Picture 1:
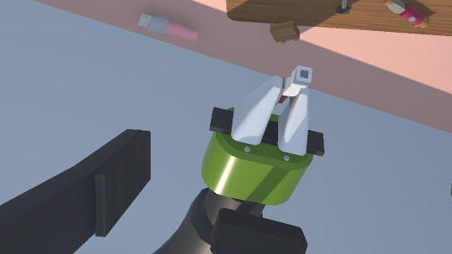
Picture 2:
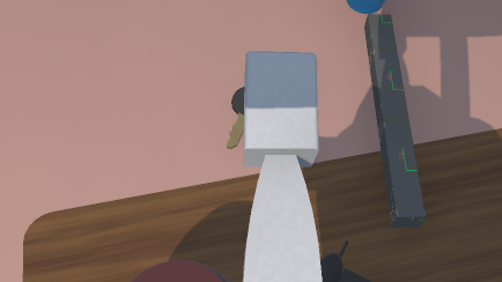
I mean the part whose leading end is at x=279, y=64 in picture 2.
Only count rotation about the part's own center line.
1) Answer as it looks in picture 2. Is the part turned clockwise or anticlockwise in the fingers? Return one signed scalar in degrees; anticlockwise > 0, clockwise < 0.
-4.2
